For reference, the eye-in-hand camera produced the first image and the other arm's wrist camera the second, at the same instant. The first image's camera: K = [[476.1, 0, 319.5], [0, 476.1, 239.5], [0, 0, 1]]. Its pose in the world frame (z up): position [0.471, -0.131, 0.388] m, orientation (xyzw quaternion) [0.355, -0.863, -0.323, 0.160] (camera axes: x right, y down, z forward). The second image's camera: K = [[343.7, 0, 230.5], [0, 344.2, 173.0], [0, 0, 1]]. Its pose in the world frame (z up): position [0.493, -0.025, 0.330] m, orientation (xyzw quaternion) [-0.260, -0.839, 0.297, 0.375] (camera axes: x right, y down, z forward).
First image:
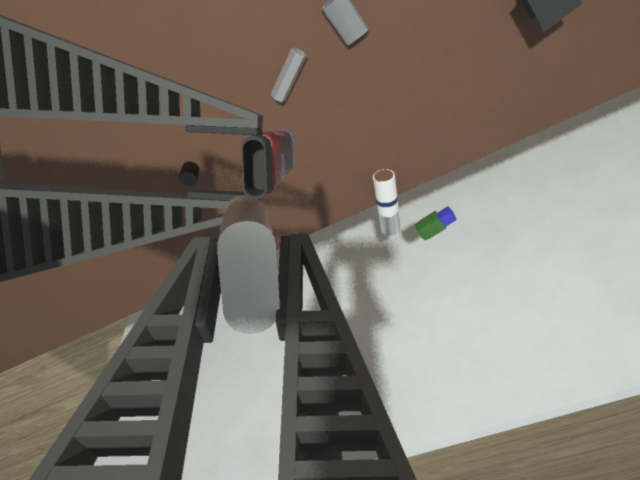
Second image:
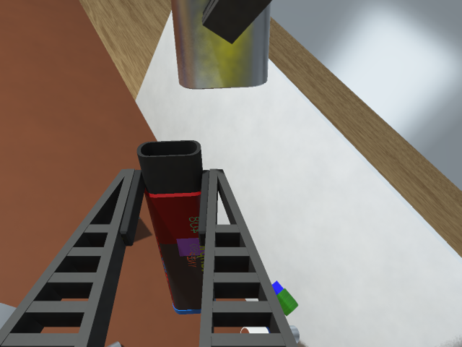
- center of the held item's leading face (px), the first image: [246, 238]
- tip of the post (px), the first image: [254, 168]
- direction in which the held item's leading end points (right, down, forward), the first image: [-0.16, -0.23, 0.96]
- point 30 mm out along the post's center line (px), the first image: [233, 179]

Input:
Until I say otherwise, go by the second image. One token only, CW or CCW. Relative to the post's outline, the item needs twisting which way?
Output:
CW
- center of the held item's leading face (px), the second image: [223, 81]
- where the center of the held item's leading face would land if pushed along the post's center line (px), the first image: [258, 222]
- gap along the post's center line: 20 mm
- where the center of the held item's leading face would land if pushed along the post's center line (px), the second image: [224, 145]

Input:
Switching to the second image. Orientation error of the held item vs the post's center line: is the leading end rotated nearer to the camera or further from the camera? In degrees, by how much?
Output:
10.1° nearer

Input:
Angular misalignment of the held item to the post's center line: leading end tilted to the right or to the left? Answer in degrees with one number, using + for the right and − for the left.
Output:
-0.8
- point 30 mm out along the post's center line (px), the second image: [151, 40]
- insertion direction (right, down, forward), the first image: [0.02, -0.23, 0.97]
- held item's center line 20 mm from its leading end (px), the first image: [248, 259]
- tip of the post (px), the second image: [169, 148]

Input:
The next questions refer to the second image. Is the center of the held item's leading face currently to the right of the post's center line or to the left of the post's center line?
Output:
right

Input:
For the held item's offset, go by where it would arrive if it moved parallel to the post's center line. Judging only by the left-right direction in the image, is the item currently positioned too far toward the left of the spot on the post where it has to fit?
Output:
No
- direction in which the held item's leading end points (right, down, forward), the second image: [0.01, 0.84, 0.55]
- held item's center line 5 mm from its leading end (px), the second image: [222, 60]

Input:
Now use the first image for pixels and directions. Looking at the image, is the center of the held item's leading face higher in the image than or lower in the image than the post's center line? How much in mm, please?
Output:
15 mm lower
